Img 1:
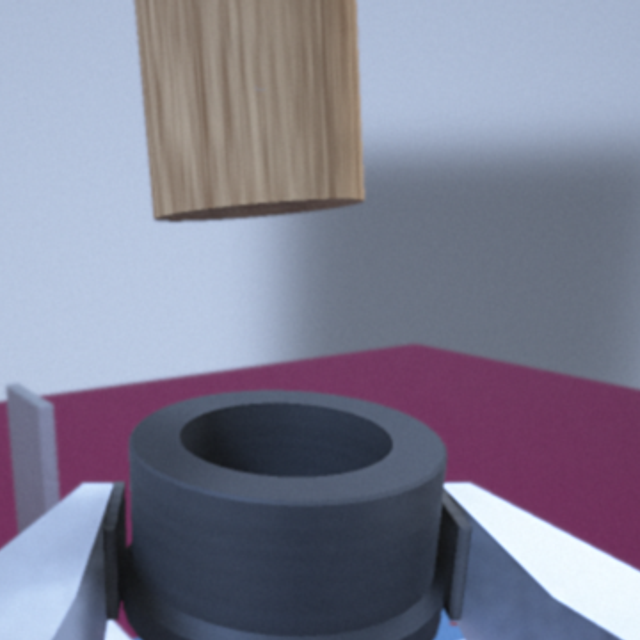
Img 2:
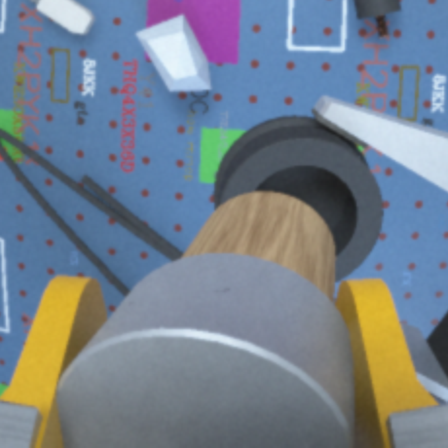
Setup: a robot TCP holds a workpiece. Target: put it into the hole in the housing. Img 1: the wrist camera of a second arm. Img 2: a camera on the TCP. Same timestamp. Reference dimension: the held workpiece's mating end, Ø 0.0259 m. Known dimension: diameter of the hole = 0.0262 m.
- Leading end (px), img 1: (257, 211)
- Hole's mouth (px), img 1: (284, 435)
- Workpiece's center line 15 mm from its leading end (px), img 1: (249, 82)
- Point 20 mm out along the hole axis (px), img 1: (291, 273)
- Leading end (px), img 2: (265, 256)
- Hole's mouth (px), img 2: (301, 219)
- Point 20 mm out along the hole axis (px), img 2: (312, 252)
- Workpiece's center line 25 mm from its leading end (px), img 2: (245, 317)
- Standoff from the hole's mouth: 26.2 mm
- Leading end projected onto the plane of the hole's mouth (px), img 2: (259, 211)
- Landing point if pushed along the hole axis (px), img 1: (252, 411)
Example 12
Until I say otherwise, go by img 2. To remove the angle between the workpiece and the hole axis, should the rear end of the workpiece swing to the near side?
No
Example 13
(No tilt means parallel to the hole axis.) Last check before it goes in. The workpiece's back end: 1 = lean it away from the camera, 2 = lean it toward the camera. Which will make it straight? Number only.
1
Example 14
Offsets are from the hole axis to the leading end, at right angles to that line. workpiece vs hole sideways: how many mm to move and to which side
8.9 mm, right
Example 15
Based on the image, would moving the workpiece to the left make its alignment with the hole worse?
Yes
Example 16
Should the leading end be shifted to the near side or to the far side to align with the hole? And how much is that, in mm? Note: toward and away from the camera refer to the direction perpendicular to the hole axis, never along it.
4.2 mm to the far side
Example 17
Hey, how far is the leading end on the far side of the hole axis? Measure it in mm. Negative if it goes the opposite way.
-4.2
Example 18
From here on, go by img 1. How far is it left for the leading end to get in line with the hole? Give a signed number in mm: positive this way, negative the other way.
-4.3
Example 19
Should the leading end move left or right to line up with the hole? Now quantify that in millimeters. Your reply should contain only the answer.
4.3 mm right
